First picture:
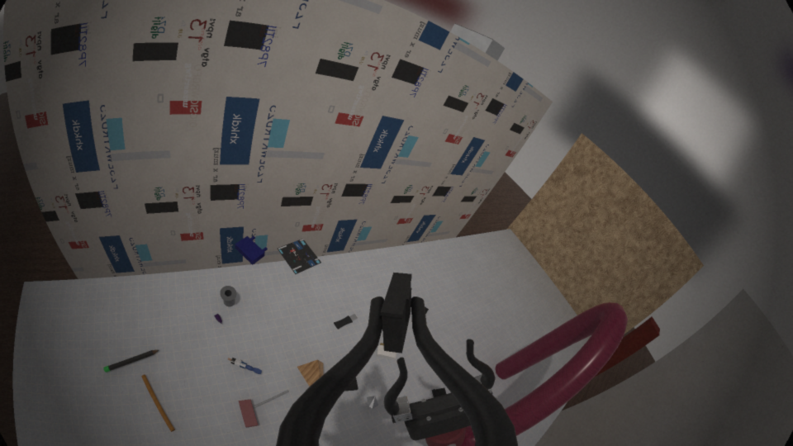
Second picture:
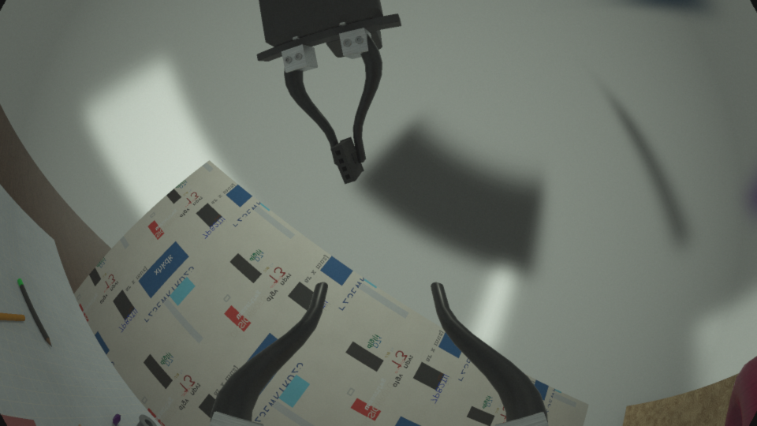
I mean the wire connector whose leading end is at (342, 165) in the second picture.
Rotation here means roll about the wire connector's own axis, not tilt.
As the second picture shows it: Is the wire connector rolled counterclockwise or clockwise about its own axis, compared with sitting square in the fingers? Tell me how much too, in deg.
10° counterclockwise
